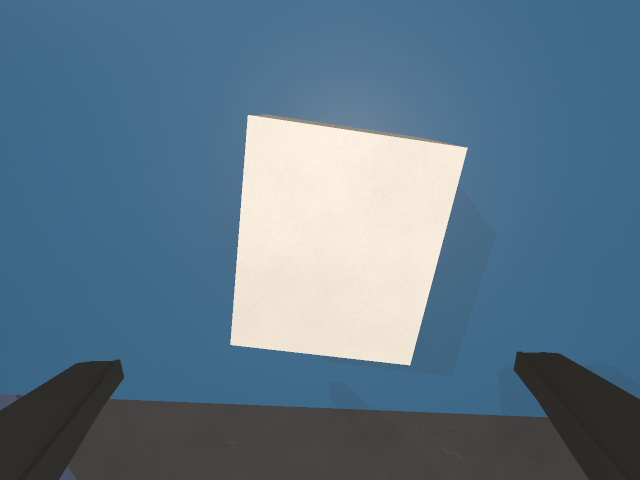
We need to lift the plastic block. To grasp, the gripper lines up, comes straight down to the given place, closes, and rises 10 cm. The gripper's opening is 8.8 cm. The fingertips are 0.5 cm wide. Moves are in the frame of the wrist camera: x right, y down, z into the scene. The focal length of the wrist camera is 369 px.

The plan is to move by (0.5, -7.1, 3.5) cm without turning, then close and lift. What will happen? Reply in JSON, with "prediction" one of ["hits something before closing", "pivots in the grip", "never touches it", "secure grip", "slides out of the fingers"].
{"prediction": "slides out of the fingers"}
